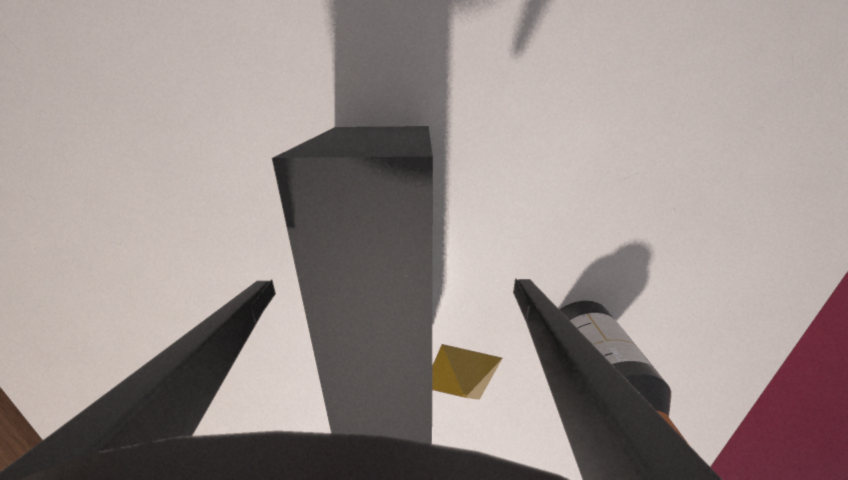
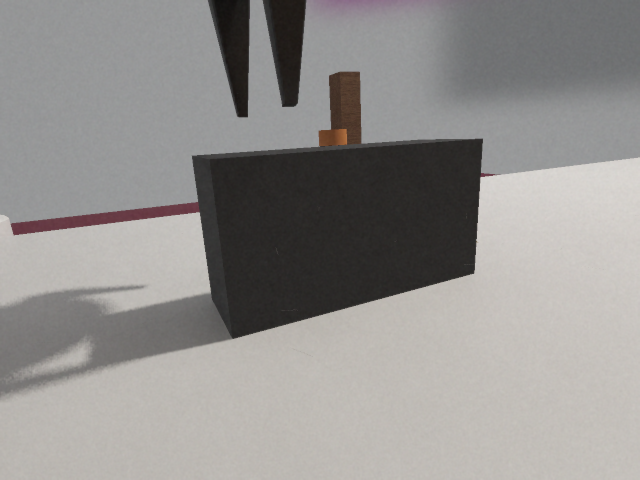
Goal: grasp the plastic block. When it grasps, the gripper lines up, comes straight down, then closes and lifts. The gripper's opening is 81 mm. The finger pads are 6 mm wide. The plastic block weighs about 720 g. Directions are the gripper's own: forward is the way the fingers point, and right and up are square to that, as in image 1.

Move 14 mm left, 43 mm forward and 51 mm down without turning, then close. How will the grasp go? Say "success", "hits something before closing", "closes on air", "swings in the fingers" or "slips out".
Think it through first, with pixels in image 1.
Open fingertips: [302, 322] and [456, 321]
Their height above the table: 66 mm
Way in: clear.
The fingers overlap it by 22 mm from their tips.
Width at the pads: 55 mm
Once gripped, the pads press on it head-on.
Weight: about 720 g
Center of mass: [382, 284], 8 mm horizontally from the middle of where it's gripped
The pads can hold that.
Answer: success
